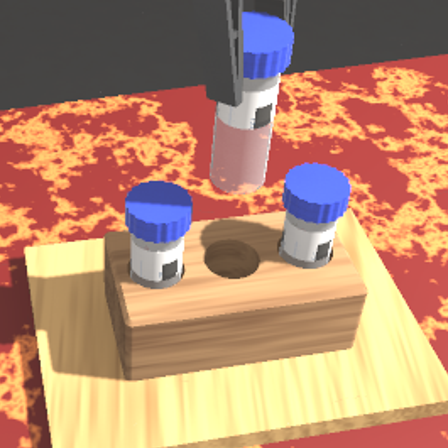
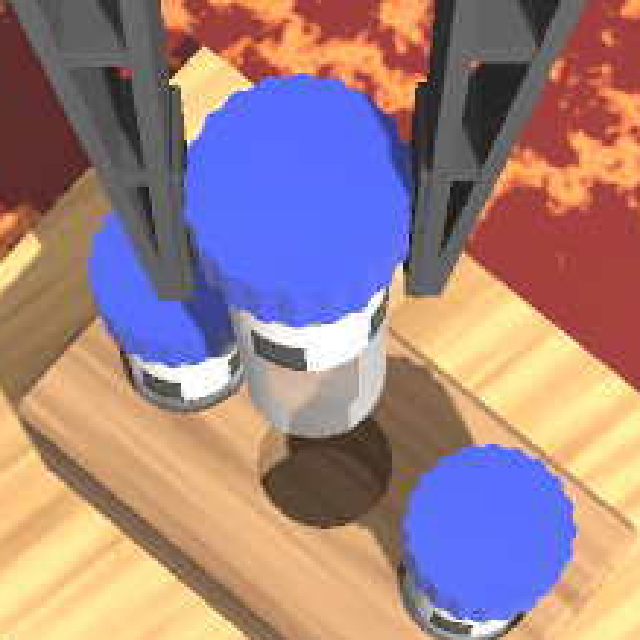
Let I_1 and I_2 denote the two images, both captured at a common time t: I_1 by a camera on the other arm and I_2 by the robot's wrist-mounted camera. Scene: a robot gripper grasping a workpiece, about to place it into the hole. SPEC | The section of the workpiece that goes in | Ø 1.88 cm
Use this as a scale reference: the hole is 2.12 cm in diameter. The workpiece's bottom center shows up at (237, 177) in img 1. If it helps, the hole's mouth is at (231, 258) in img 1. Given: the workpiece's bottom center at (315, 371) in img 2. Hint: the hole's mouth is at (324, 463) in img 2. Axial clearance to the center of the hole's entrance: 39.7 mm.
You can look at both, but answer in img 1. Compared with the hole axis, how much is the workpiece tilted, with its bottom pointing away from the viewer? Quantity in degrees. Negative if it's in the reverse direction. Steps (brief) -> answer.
Bottom at (237, 177)
50 mm back along its center line: (251, 54)
If it were straight, that would be at (252, 50)
The difference has a component of 4.1 px toward the viewer
At about 1.67 px/mm, that's 4.1 / 1.67 = 2.5 mm
Its top leans asin(2.5 / 50) = 3° that way, so its bottom points away from the viewer
=> 3

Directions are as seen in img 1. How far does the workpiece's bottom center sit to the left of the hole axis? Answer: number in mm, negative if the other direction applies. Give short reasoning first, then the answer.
Bottom at (237, 177), hole at (231, 258)
Gap along the axis ≈ 39.7 mm
Pushed straight in, it lands at (227, 261)
Its miss has a component of 4.0 px to the left
Scale that way ≈ 2.69 px/mm
Offset = 4.0 / 2.69 = 1.5 mm
=> 1.5
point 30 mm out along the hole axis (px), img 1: (239, 197)
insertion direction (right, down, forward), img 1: [-0.03, 0.76, 0.65]
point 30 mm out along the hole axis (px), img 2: (328, 399)
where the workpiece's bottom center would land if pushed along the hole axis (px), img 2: (312, 459)

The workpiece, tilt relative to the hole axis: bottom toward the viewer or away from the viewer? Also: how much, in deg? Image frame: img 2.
2° away

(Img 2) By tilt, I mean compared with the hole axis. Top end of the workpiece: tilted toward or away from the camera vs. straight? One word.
toward
